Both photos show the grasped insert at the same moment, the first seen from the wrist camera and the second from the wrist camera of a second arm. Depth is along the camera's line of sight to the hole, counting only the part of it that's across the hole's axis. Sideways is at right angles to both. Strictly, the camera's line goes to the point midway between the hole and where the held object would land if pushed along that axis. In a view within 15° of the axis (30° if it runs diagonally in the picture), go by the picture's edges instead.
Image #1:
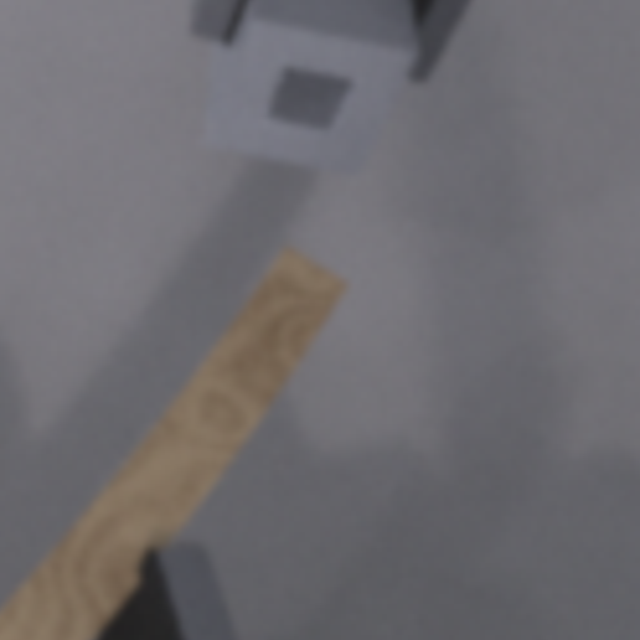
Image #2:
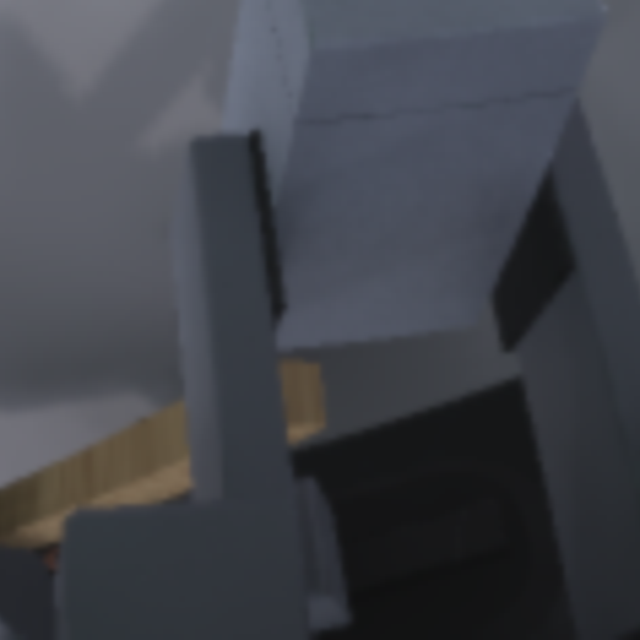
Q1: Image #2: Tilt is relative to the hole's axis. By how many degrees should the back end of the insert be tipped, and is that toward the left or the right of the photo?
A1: 27°, toward the right.

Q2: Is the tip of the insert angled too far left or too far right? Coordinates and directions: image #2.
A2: Too far right

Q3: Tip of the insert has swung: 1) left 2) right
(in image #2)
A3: 2
